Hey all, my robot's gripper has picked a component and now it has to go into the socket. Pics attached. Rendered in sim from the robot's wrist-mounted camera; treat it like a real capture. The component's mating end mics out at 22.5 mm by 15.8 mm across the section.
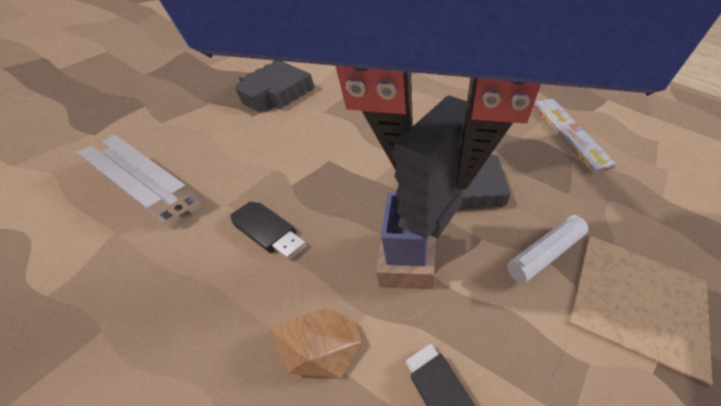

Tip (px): (434, 219)
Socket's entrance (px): (406, 214)
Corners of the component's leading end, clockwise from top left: (432, 202), (455, 212), (437, 238), (412, 227)
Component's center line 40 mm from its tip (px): (438, 146)
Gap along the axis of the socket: 2 mm
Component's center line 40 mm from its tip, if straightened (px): (438, 151)
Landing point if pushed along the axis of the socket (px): (434, 222)
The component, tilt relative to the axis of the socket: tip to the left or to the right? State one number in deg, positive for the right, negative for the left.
0
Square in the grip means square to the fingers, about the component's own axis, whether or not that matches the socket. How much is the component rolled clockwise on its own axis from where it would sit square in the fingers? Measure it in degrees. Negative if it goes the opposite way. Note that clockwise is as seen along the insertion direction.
27
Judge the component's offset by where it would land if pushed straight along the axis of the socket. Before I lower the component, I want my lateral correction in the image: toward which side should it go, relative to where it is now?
The left.
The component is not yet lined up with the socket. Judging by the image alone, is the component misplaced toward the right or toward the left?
Toward the right
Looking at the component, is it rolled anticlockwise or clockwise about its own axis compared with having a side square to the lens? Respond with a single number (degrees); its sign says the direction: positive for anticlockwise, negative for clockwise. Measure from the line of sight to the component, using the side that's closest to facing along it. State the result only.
-27
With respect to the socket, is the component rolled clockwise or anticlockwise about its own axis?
Clockwise
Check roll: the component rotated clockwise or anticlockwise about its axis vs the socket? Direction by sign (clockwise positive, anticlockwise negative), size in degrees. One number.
27
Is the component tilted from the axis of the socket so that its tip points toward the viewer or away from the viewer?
Toward
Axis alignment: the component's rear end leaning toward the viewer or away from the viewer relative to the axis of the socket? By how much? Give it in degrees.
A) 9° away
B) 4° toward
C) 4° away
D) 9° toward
C
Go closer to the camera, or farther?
Farther.
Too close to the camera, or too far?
Too close.
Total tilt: 4°
